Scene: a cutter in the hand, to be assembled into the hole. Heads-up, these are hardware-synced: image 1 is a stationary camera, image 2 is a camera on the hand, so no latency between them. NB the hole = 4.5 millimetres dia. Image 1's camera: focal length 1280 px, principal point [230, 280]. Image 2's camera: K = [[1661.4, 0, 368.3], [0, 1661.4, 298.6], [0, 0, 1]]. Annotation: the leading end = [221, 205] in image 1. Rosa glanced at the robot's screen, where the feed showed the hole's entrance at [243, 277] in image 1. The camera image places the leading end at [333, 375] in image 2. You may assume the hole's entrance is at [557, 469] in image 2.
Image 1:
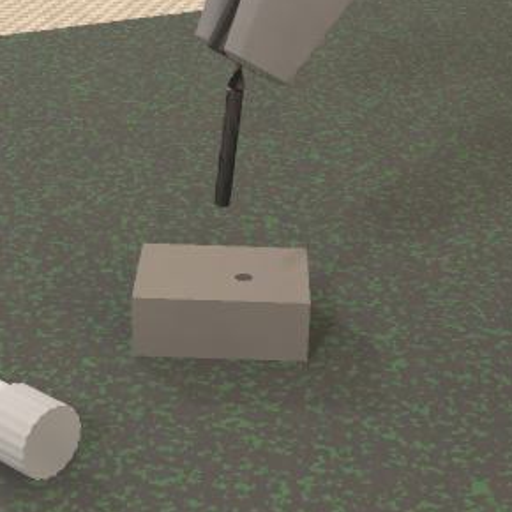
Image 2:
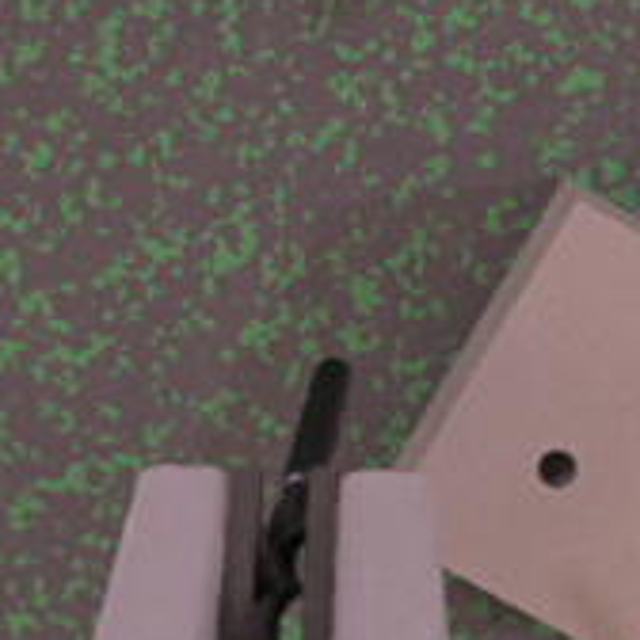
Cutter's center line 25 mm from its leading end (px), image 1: [234, 96]
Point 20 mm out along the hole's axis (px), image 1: [246, 203]
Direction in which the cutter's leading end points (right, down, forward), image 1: [-0.11, 0.90, 0.43]
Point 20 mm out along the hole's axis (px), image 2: [573, 534]
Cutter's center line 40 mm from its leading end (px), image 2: [280, 577]
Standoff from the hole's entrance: 31.6 mm
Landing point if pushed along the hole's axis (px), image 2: [347, 298]
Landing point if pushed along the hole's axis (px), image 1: [218, 331]

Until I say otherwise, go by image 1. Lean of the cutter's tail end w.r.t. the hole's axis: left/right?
Right

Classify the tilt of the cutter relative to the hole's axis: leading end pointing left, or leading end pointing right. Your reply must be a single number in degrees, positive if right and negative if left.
-5

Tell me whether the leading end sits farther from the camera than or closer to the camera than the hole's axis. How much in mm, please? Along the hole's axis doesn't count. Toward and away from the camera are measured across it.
Closer, 29.6 mm

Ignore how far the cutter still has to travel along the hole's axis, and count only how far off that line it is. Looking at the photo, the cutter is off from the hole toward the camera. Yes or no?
Yes

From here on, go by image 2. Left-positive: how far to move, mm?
-21.5 mm

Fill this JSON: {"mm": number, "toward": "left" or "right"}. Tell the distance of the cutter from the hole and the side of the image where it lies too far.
{"mm": 21.5, "toward": "left"}

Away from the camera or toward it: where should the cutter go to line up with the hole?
Away from it
